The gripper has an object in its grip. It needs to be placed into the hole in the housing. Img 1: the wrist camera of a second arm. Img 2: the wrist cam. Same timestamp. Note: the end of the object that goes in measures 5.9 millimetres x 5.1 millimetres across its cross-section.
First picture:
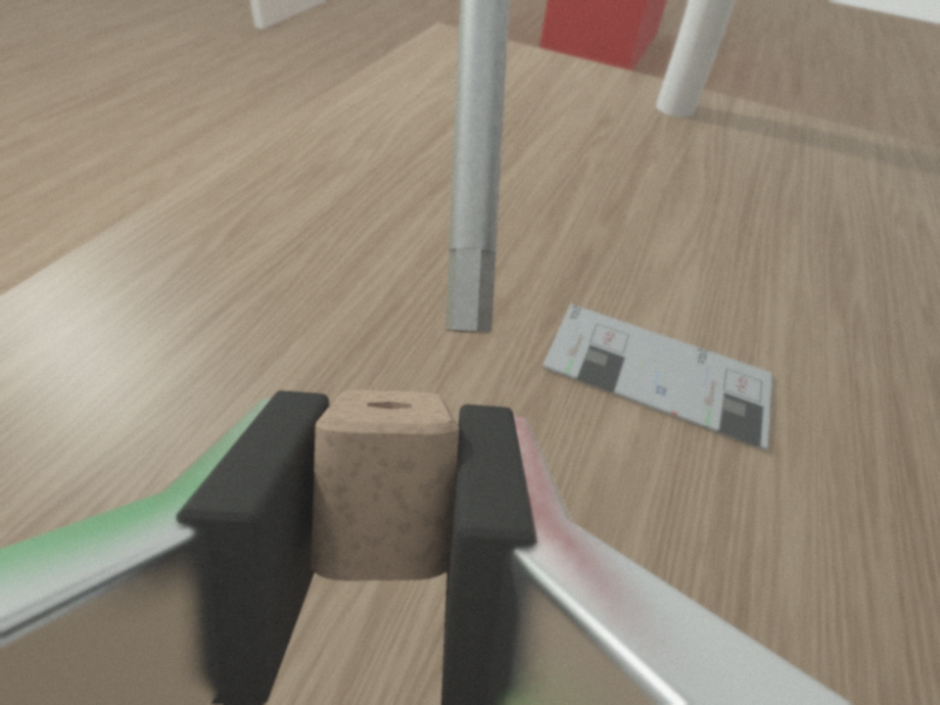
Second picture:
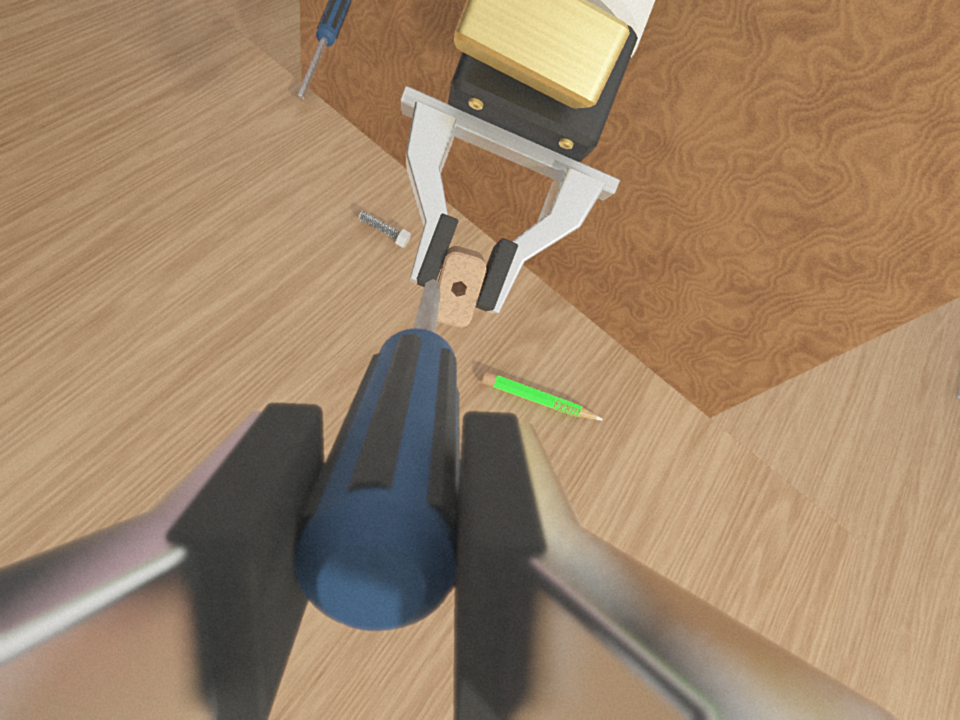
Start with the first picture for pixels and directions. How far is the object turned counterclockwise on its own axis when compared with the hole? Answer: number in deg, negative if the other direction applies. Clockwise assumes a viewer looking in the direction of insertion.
13

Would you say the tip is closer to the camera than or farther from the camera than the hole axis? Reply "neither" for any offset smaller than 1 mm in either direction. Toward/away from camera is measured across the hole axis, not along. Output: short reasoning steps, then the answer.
The first picture: tip at [468, 332], hole at [389, 405]
The second picture: tip at [433, 287], hole at [459, 288]
Let g be the gap along the axis, d the offset away from the first picture's camera, and s the offset to the right in the first picture
s ≈ 9.2 mm
In the first picture it looks 9.2 mm out along the axis: 0.99 g + 0.15 d - 0.01 s = 9.2
In the second picture it looks -0.6 mm out along the axis: 0.21 g + 0.92 d - 0.32 s = -0.6
Solving: g = 9.3 mm, d = 0.4 mm
Final answer: neither

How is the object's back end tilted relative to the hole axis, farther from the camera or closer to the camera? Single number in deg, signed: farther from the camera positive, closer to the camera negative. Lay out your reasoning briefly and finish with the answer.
If it were straight, the object would be seen about 89° from end-on
It's seen about 89° from end-on
Its back end leans 89 - 89 = 0°
Final answer: 0
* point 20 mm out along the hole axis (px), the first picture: [396, 240]
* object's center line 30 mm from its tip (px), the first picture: [480, 85]
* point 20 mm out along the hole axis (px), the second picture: [459, 301]
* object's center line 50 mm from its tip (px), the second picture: [424, 328]
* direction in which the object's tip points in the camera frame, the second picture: [-0.04, -0.33, 0.94]
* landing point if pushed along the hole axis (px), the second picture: [434, 281]
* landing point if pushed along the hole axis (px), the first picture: [464, 407]

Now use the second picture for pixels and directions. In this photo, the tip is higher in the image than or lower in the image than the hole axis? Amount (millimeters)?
higher, 2.6 mm
